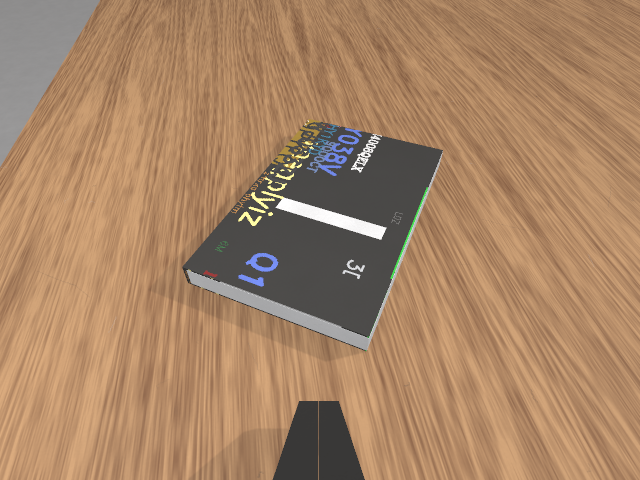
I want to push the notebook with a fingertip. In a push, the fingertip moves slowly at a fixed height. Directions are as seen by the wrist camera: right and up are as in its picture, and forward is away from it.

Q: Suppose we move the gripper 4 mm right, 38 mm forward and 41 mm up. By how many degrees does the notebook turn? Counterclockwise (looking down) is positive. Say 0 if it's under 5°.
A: 0
